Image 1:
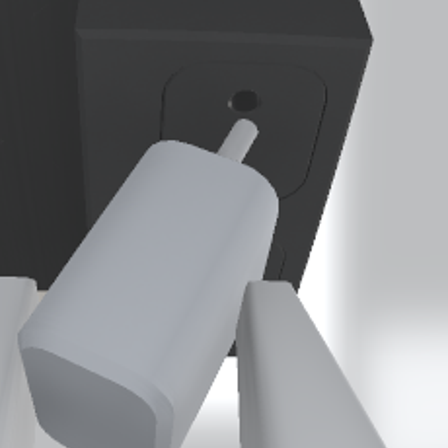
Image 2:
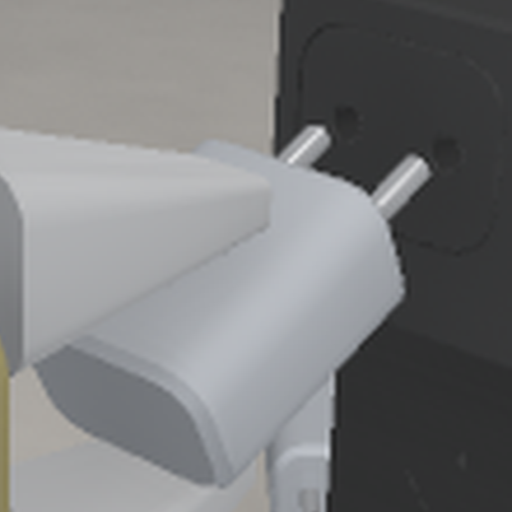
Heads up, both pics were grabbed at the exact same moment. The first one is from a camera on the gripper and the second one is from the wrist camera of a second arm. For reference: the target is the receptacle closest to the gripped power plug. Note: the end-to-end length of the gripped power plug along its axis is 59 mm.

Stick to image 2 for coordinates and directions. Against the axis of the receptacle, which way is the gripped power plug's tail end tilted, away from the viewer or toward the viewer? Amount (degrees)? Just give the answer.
away, 14°
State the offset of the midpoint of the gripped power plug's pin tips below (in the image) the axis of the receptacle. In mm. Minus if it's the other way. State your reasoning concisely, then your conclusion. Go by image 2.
Tip at (369, 149), receptacle at (394, 139)
Gap along the axis ≈ 6.5 mm
Pushed straight in, it lands at (395, 140)
Its miss has a component of 1.3 px toward the bottom of the picture
Scale that way ≈ 6.6 px/mm
Offset = 1.3 / 6.6 = 0.2 mm
Answer: 0.2
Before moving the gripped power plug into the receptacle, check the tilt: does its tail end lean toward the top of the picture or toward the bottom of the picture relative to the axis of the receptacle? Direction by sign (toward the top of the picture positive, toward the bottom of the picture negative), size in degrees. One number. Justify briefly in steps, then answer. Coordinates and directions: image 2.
Tip at (369, 149)
50 mm back along its center line: (157, 367)
If it were straight, that would be at (140, 231)
The difference has a component of 136.7 px toward the bottom of the picture
At about 7.28 px/mm, that's 136.7 / 7.28 = 18.8 mm
Its tail end leans asin(18.8 / 50) = 22° that way, so its tip points toward the top of the picture
Answer: -22
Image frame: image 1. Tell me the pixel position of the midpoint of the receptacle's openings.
(239, 138)
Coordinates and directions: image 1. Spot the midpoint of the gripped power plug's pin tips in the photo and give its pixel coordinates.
(241, 163)
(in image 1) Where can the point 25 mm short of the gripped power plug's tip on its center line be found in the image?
(187, 257)
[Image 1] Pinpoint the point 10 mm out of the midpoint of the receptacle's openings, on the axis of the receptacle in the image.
(243, 176)
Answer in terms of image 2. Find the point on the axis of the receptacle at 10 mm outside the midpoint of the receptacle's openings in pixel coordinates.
(354, 153)
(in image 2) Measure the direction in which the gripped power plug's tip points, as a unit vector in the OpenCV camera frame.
[0.63, -0.66, 0.40]
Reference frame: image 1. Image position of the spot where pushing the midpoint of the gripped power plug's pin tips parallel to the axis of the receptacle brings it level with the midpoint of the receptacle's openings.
(238, 139)
